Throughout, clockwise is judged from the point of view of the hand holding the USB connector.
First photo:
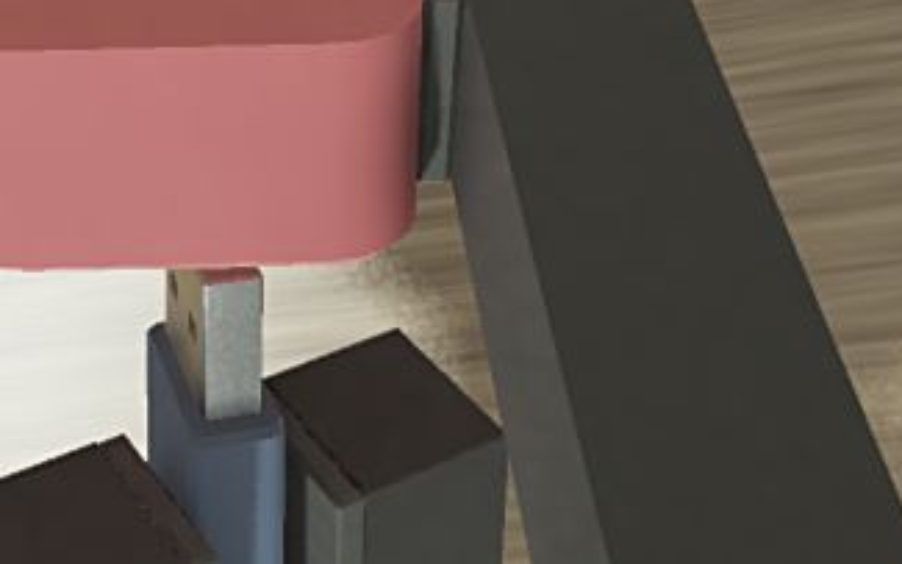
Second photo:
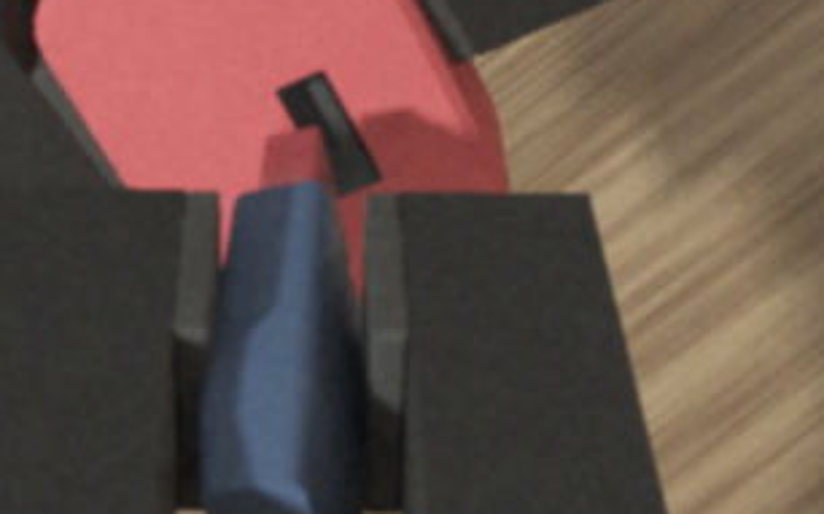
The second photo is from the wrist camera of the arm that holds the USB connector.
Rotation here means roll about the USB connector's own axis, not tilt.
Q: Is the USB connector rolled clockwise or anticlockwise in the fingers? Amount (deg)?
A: 14° anticlockwise
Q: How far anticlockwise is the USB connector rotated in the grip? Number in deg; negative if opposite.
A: 14
